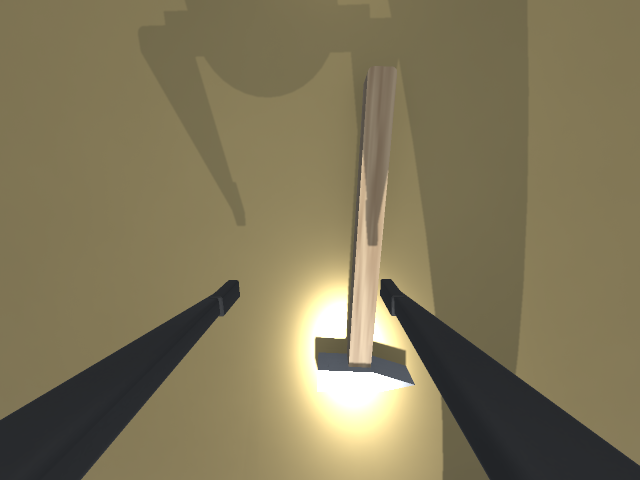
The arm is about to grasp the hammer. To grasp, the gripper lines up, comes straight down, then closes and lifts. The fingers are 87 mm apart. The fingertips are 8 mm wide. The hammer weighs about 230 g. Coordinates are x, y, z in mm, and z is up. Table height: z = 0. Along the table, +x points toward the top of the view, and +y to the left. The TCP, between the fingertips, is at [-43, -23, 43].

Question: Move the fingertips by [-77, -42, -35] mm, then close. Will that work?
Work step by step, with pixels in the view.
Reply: Open fingertips: [311, 355] and [414, 356]
Their height above the table: 8 mm
Way in: clear.
The fingers overlap it by 13 mm from their tips.
Width at the pads: 51 mm
Once gripped, the pads press on it head-on.
Weight: about 230 g
Center of mass: [356, 353], 11 mm horizontally from the middle of where it's gripped
The pads can hold that.
Answer: Yes
